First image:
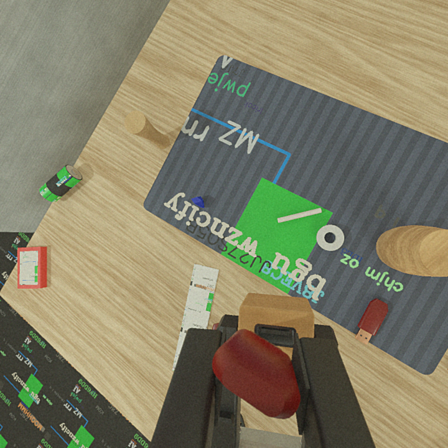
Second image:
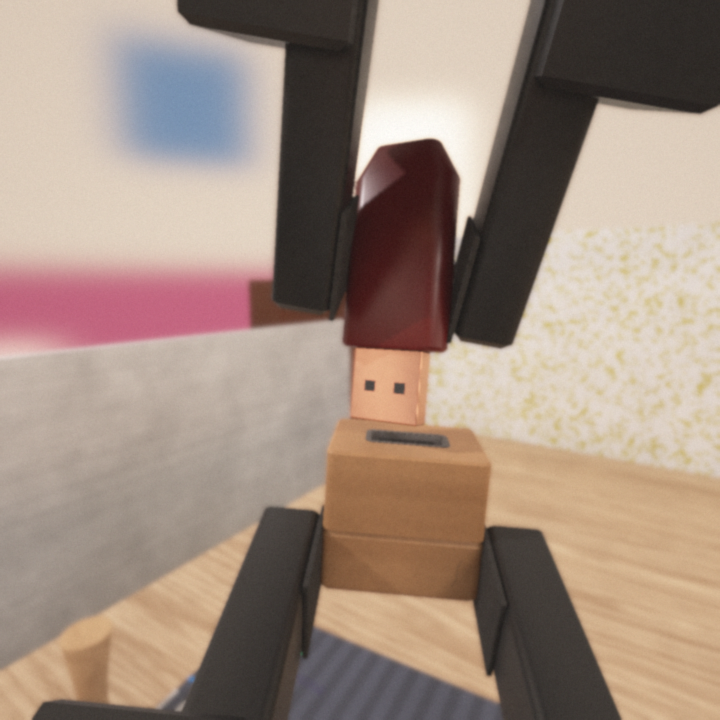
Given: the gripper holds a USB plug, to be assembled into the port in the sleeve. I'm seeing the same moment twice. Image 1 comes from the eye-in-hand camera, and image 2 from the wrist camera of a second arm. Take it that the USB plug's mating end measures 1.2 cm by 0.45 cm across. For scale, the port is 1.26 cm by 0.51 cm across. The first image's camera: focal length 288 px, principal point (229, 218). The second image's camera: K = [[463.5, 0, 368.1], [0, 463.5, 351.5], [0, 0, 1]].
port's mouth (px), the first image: (274, 335)
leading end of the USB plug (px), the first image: (262, 345)
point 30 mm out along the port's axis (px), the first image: (272, 377)
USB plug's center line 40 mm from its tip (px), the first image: (254, 379)
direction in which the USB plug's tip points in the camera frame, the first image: [0.15, 0.25, 0.96]
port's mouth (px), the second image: (407, 438)
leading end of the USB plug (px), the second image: (387, 421)
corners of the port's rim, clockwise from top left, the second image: (371, 430), (442, 436), (445, 446), (370, 440)
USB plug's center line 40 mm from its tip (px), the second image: (406, 186)
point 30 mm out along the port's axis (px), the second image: (421, 262)
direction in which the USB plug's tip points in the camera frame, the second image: [-0.08, 1.00, -0.05]
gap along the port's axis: 3.6 mm
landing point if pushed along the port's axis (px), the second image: (385, 441)
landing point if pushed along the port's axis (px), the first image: (263, 341)

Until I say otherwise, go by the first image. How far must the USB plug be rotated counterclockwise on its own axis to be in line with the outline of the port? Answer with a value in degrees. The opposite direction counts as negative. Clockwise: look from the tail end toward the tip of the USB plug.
+24

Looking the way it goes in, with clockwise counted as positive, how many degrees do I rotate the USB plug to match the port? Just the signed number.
-24

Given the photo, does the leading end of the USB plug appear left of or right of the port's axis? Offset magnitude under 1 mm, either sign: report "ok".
left

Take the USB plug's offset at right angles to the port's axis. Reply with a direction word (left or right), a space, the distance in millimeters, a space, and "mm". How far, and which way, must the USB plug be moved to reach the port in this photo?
right 3.6 mm

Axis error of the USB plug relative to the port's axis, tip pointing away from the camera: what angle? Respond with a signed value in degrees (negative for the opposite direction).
+11

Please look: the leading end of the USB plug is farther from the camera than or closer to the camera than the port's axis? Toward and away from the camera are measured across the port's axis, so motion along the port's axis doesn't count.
farther

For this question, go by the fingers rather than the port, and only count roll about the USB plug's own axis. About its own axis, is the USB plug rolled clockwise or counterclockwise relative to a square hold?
clockwise
